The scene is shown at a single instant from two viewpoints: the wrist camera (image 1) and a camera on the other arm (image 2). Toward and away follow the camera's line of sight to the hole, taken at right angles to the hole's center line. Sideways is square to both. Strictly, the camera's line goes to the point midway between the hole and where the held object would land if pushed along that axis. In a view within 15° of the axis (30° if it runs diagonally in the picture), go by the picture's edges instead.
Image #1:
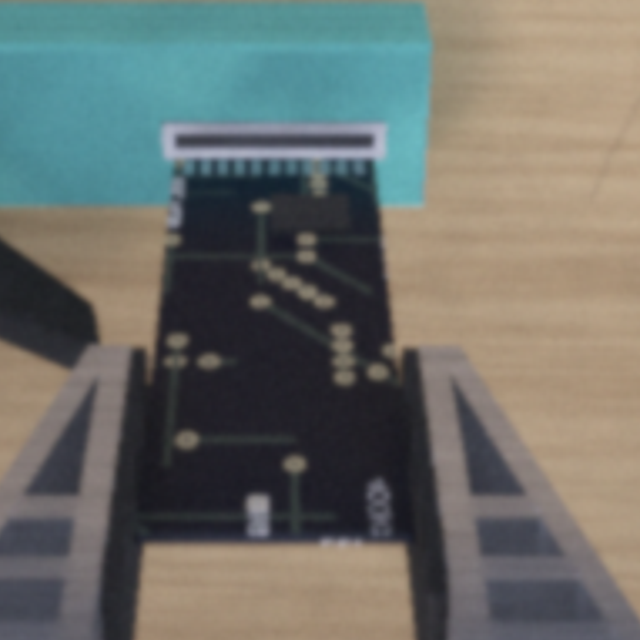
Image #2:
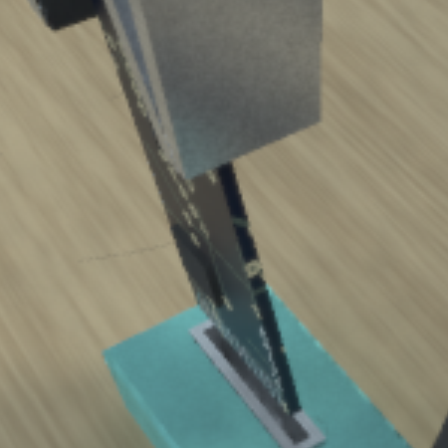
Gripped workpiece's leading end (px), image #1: [274, 162]
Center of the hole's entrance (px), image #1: [274, 141]
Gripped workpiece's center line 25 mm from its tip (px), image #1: [274, 285]
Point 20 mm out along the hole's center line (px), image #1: [274, 232]
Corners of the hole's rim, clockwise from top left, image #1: [174, 134], [374, 134], [374, 149], [174, 149]
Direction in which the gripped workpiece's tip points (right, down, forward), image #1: [0.00, -0.48, 0.88]
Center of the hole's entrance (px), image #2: [254, 381]
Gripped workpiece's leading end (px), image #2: [247, 356]
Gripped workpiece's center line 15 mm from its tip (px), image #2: [220, 268]
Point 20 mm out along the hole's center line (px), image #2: [218, 267]
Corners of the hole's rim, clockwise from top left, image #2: [202, 330], [217, 323], [310, 436], [295, 445]
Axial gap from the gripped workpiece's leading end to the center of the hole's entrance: 4.7 mm
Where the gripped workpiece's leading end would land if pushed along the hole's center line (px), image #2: [255, 380]
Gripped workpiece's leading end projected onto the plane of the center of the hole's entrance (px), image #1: [274, 142]
